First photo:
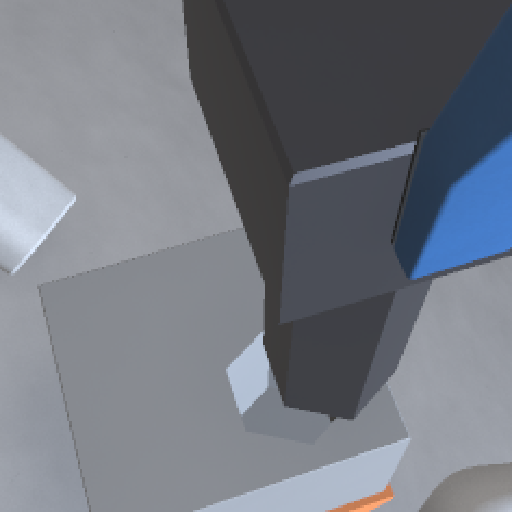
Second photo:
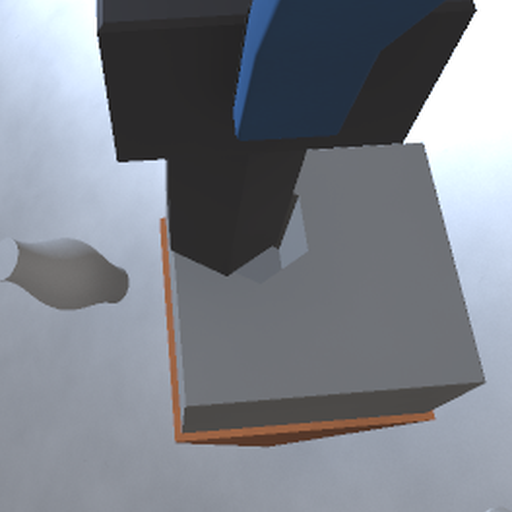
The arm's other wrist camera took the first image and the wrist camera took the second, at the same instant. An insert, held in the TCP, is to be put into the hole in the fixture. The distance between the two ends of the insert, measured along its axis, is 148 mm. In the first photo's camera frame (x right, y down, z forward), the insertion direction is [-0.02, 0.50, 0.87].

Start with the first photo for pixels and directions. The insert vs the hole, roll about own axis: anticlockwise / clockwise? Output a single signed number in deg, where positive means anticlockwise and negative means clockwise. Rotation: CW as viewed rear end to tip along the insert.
0
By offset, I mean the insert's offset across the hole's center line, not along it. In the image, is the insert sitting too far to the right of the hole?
Yes
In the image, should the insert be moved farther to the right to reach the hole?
No
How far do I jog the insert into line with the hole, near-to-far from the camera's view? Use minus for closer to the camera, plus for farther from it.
-5 mm
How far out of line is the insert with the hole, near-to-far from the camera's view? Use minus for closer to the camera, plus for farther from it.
+5 mm
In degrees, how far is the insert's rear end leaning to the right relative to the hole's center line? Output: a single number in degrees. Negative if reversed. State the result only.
1
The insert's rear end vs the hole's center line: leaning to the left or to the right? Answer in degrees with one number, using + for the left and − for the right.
-1
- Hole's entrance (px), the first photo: (290, 382)
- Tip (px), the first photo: (328, 357)
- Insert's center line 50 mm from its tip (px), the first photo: (344, 281)
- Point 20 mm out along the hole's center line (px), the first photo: (292, 357)
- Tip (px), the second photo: (220, 217)
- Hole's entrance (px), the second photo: (253, 226)
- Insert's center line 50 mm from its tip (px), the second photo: (229, 149)
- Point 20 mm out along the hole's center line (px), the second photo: (258, 204)
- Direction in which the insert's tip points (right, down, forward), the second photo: [0.00, 0.50, 0.87]
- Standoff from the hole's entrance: 11 mm
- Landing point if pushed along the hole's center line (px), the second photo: (219, 229)
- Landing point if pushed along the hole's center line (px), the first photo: (326, 370)
